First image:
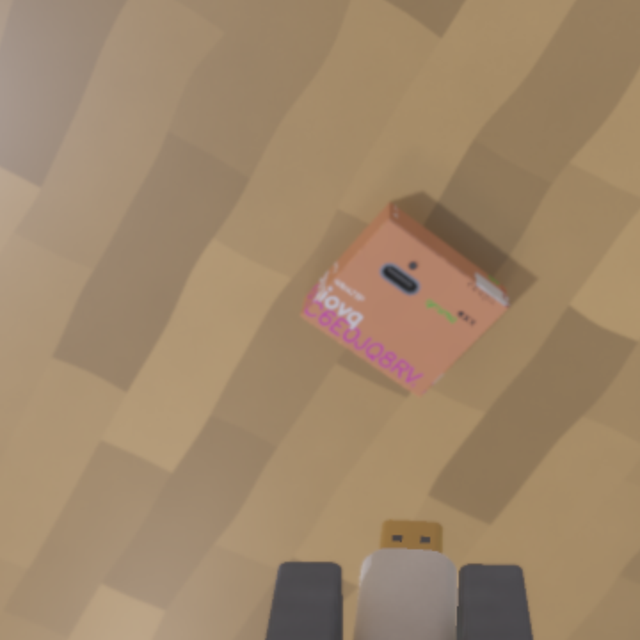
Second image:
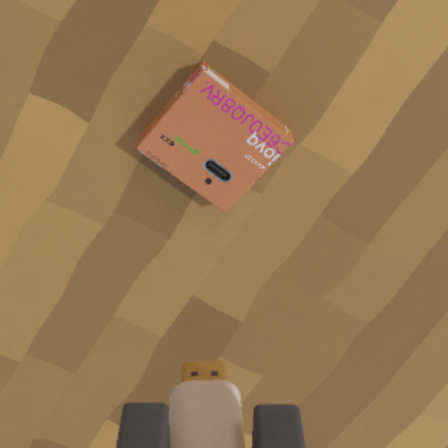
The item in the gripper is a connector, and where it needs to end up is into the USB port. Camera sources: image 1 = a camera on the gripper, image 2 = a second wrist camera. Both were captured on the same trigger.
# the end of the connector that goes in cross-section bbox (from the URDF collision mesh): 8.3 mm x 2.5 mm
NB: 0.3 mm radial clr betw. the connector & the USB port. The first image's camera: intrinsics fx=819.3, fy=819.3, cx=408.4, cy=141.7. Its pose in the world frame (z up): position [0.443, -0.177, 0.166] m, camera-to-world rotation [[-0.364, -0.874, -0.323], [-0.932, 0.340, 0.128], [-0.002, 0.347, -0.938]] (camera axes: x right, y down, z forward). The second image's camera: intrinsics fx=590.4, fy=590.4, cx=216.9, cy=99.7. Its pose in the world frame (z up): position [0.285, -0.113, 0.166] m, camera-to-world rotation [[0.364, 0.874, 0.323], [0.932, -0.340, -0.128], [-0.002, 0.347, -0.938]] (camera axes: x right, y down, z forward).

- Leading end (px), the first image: (412, 526)
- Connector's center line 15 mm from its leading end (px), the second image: (206, 436)
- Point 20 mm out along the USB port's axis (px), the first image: (398, 330)
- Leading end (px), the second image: (203, 365)

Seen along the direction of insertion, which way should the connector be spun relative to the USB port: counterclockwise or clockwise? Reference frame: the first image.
It should be spun clockwise.

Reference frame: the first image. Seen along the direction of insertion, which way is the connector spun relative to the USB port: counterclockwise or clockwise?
It's spun counterclockwise.
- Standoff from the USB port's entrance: 71.7 mm
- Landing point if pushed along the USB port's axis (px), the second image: (209, 180)
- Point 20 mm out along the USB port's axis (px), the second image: (217, 205)
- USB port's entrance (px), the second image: (217, 170)

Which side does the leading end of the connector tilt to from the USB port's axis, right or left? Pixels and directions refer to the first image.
Right

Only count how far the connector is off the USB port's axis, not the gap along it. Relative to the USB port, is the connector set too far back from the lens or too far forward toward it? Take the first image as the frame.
Too far forward toward the lens, 3.3 mm.
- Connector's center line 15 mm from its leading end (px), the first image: (405, 627)
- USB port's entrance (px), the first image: (400, 279)
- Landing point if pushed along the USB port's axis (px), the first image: (411, 265)
